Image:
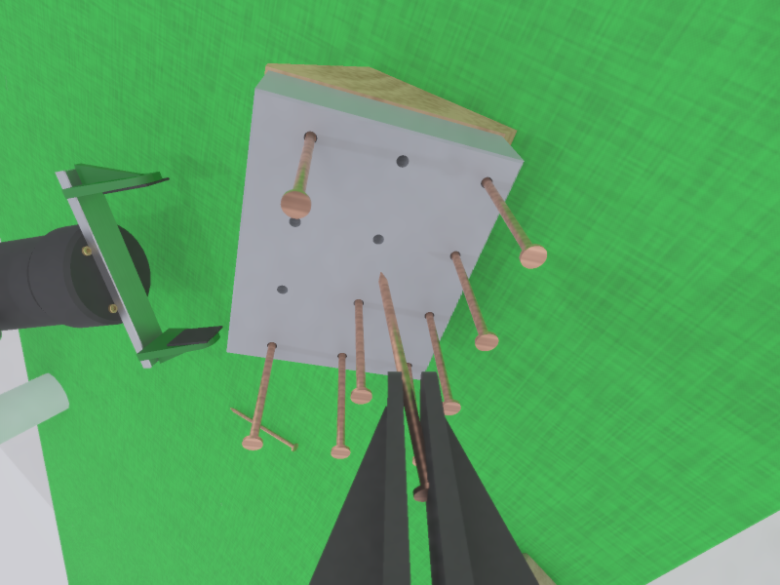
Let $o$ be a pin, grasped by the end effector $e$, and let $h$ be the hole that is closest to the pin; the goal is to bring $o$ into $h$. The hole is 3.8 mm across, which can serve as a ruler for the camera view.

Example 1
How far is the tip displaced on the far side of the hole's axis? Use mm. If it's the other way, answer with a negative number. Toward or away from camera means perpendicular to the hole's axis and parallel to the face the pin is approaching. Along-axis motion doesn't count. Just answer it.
1.1
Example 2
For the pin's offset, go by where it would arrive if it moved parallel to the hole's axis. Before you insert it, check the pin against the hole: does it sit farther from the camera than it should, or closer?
Farther
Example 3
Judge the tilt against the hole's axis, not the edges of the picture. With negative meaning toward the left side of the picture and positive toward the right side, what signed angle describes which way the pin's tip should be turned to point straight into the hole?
+4°
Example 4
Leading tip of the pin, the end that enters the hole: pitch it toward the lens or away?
Away
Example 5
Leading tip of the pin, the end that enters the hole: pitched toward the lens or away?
Toward the lens
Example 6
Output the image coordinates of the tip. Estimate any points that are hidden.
[381, 272]
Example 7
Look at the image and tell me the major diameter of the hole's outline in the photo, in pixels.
11 px
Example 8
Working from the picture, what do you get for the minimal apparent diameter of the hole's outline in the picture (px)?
10 px
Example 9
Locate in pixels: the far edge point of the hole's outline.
[378, 244]
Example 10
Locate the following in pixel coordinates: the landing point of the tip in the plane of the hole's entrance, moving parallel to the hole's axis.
[377, 242]
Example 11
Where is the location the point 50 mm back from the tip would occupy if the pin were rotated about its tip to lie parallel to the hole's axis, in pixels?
[395, 405]
